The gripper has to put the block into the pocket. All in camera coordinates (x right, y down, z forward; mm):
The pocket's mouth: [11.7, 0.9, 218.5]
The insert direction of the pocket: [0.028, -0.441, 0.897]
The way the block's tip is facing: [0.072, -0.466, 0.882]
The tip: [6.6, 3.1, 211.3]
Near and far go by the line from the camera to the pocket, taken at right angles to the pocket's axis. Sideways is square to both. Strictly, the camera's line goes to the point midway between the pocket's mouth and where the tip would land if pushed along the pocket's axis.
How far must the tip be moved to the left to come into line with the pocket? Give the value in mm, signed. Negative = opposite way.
-4.9
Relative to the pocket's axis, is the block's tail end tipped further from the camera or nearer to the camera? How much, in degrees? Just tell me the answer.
Further, 2°
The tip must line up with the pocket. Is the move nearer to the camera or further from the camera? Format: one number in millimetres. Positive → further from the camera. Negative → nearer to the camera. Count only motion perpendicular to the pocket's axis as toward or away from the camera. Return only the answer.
1.4
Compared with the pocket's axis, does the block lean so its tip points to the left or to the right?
Right
